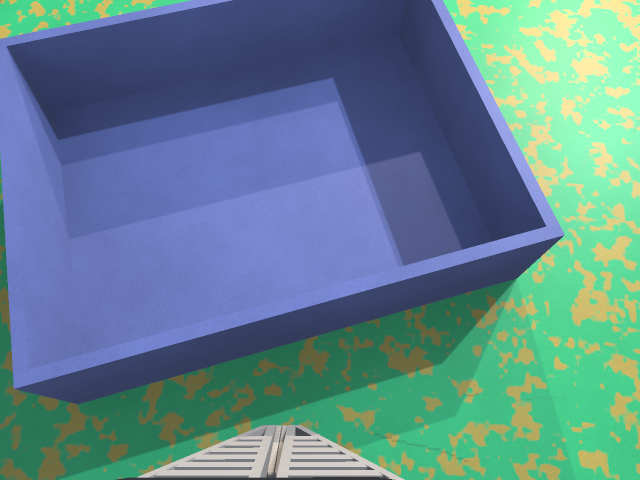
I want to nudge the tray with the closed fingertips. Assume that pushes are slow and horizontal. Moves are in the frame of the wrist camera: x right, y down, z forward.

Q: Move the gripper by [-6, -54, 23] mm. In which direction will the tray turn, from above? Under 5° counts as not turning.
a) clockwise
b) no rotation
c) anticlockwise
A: b
